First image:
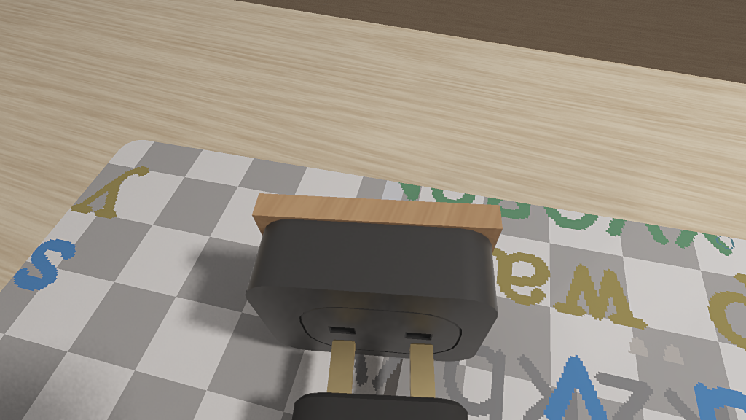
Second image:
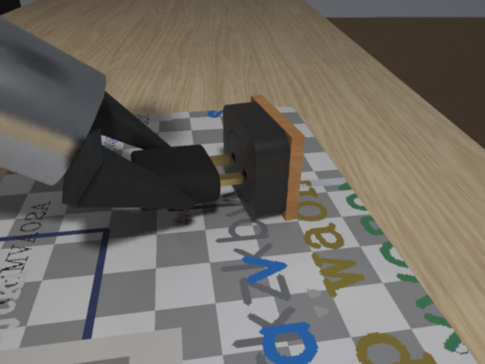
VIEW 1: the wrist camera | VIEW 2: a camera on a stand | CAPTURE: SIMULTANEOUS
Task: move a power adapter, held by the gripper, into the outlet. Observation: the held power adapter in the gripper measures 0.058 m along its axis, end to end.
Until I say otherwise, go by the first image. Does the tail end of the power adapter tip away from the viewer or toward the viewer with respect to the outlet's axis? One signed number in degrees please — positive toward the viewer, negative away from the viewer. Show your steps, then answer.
Tip at (382, 343)
10 mm back along its center line: (381, 380)
If it were straight, that would be at (379, 380)
The difference has a component of 0.5 px toward the viewer
At about 0.84 px/mm, that's 0.5 / 0.84 = 0.6 mm
Its tail end leans asin(0.6 / 10) = 3° that way, so its tip points away from the viewer
Answer: +3

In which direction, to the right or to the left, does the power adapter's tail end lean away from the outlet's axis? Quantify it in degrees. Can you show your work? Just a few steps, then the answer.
Tip at (382, 343)
10 mm back along its center line: (381, 380)
If it were straight, that would be at (379, 380)
The difference has a component of 1.5 px to the right
At about 3.69 px/mm, that's 1.5 / 3.69 = 0.4 mm
Its tail end leans asin(0.4 / 10) = 2° that way, so its tip points to the left
Answer: right, 2 deg

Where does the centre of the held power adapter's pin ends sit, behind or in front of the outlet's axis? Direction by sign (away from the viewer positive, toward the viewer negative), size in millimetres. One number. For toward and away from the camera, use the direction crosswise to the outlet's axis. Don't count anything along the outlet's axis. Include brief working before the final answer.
The first image: tip at (382, 343), outlet at (380, 333)
The second image: tip at (235, 168), outlet at (238, 165)
Let g be the gap along the axis, d the offset away from the first image's camera, and s the offset to the right in the first image
s ≈ 1.0 mm
In the first image it looks 2.7 mm out along the axis: 0.95 g + 0.31 d = 2.7
In the second image it looks 1.4 mm across the axis (down is positive): 0.84 d + 0.55 s = 1.4
Solving: g = 2.5 mm, d = 1.0 mm
Answer: +1.0

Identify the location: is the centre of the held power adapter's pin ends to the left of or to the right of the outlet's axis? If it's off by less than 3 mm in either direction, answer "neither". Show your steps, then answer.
Tip at (382, 343), outlet at (380, 333)
Gap along the axis ≈ 2.5 mm
Pushed straight in, it lands at (383, 334)
Its miss has a component of 3.3 px to the right
Scale that way ≈ 3.46 px/mm
Offset = 3.3 / 3.46 = 1.0 mm
Answer: neither
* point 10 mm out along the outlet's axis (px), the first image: (377, 369)
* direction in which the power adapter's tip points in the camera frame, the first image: [0.05, -0.77, 0.64]
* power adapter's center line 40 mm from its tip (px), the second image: (168, 176)
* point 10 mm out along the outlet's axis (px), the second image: (222, 167)
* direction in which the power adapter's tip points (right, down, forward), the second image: [0.93, -0.12, 0.34]
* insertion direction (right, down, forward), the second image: [0.95, -0.16, 0.27]
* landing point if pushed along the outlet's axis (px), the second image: (239, 167)
